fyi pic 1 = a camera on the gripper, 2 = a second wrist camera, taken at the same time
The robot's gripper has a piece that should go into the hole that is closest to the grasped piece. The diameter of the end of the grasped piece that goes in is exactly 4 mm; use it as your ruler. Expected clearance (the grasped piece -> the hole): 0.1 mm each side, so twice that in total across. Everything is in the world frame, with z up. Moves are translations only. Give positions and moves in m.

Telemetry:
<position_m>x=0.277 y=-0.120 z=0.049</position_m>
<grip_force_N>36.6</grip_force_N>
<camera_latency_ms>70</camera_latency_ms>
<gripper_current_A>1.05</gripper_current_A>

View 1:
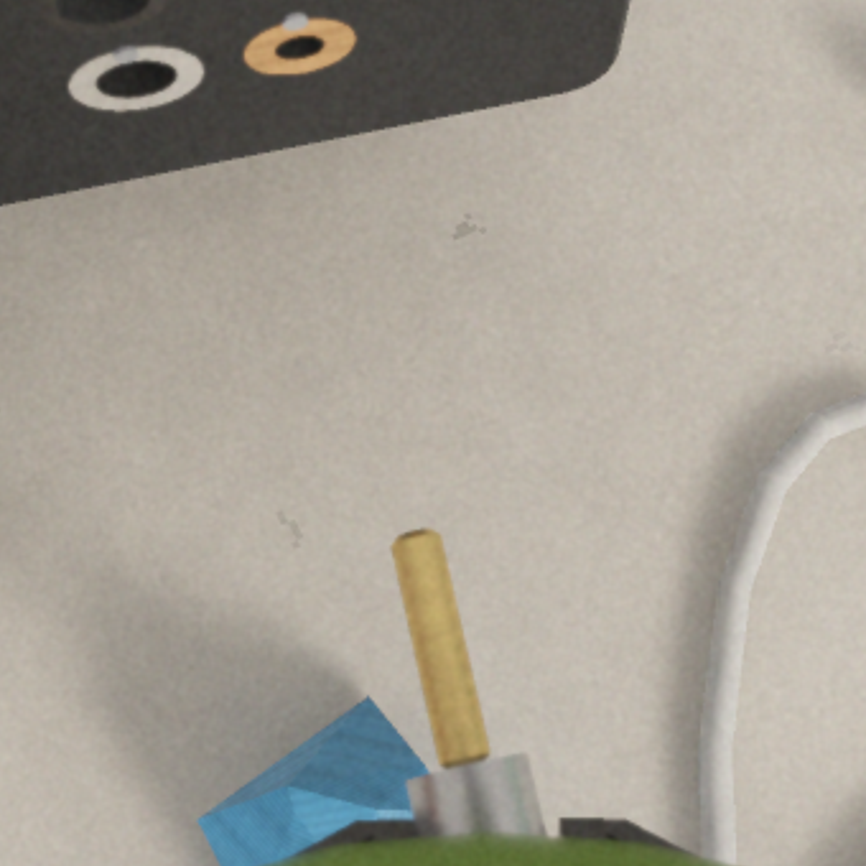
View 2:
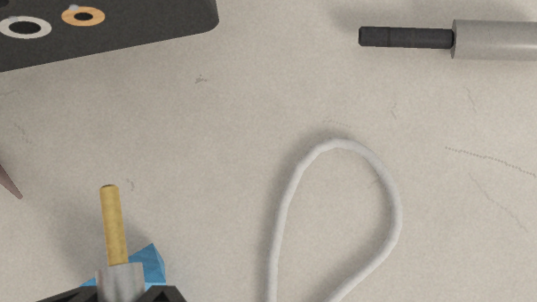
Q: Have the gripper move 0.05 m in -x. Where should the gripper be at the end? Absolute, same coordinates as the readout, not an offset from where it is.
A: x=0.227 y=-0.120 z=0.049
